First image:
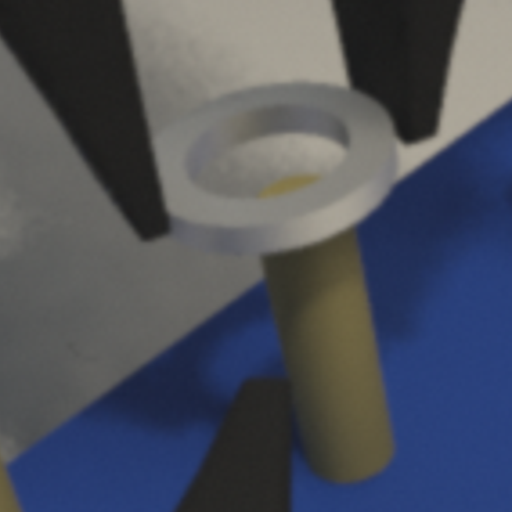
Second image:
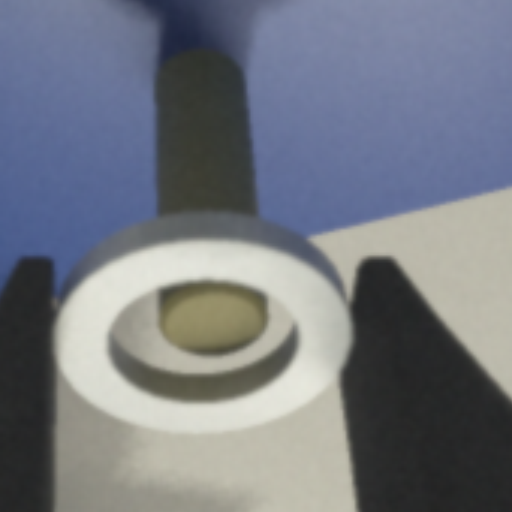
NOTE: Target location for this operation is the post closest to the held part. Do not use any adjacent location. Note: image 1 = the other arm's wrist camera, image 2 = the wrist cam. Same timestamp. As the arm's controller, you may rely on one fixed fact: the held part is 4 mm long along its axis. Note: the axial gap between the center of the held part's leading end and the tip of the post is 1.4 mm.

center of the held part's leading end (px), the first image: (272, 179)
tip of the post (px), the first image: (298, 199)
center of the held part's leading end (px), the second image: (201, 314)
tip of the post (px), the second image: (213, 326)
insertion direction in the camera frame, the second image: [0.02, -0.71, 0.70]
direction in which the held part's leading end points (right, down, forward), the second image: [0.02, -0.71, 0.70]
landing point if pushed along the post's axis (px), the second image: (201, 303)
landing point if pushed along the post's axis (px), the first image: (275, 190)
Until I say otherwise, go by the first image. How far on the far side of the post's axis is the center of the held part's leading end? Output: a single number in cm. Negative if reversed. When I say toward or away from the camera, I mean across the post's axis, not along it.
0.3
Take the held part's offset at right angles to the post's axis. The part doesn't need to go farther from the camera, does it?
No, it doesn't.
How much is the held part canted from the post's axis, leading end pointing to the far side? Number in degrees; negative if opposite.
0
